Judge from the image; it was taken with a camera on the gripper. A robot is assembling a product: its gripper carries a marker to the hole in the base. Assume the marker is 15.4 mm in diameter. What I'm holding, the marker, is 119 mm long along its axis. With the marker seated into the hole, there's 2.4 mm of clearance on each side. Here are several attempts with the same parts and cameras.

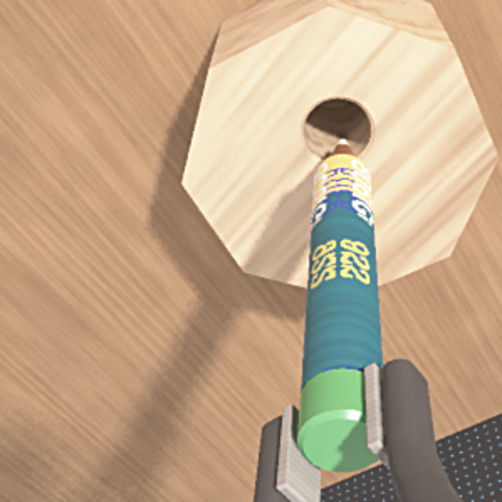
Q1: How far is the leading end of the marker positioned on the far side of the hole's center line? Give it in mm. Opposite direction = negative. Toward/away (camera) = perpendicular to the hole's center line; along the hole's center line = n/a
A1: 2.7
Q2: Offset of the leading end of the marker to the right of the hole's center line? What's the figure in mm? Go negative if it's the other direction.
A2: 1.2
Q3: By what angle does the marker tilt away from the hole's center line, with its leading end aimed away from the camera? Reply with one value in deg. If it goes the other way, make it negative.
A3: 0

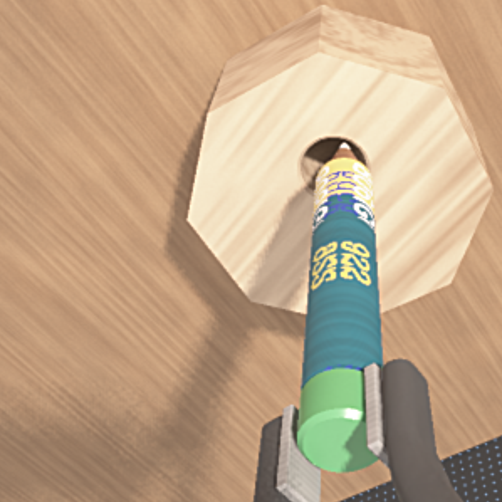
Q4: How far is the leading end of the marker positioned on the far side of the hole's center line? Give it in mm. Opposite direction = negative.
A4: -8.1
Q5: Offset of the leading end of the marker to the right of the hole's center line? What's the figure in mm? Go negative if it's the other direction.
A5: 3.1
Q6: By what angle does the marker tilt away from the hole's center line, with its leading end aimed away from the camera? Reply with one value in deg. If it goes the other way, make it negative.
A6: 1

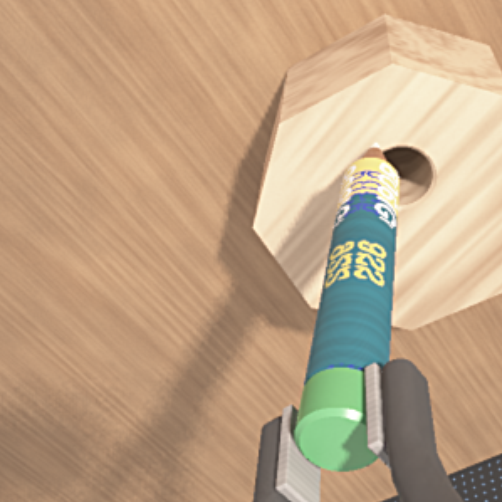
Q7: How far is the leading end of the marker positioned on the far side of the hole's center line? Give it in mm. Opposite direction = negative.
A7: -12.8
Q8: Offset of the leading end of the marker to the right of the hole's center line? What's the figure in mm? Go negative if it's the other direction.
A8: -6.3
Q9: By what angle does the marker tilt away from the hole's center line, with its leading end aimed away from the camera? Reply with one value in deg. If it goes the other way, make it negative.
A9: 1

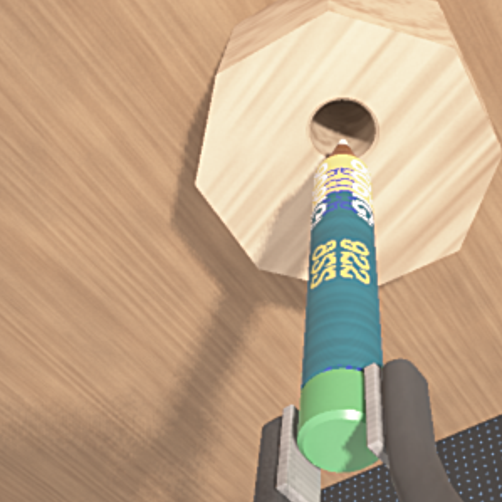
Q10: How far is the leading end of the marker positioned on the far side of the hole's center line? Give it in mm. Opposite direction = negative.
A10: 0.0
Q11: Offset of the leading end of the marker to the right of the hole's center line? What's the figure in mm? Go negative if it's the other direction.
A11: 0.0
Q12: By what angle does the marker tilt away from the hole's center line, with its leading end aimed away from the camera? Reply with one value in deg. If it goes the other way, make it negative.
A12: 0

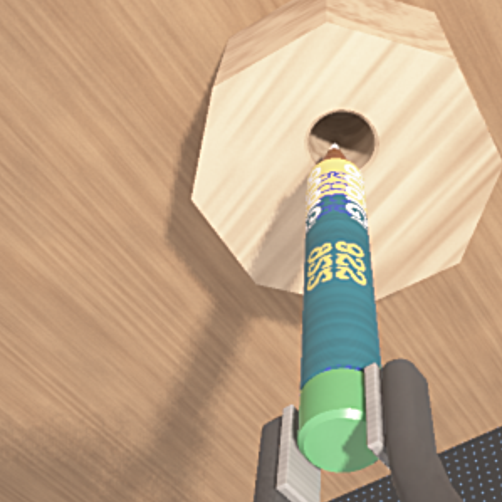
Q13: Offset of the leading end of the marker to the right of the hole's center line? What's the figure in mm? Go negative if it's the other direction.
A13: -2.1
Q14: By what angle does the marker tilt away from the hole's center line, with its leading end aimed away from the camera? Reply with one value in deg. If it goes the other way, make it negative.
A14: 0

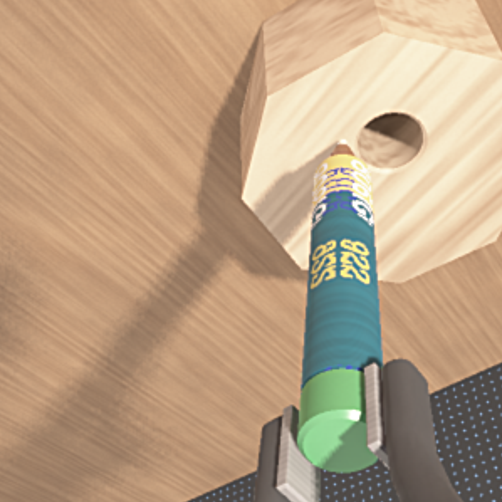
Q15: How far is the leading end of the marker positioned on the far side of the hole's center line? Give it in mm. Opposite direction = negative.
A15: -6.7
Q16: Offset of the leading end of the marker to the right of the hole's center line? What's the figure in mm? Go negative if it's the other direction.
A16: -13.9
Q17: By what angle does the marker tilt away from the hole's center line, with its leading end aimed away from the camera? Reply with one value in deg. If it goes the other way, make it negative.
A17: 10

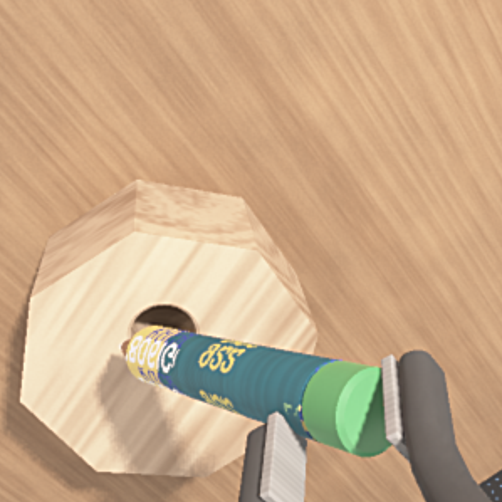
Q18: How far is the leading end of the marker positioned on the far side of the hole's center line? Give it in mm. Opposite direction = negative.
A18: -2.8
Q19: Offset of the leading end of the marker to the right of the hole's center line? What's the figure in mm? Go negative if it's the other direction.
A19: -12.5
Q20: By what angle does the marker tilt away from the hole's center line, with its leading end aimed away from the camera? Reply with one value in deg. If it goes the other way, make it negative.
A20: 25

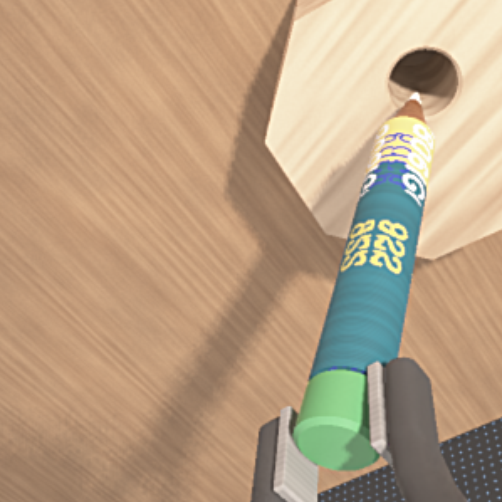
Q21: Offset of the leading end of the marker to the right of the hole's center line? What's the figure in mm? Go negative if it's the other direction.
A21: -2.7
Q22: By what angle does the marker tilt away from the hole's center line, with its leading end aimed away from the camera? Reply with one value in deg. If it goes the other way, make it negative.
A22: -5
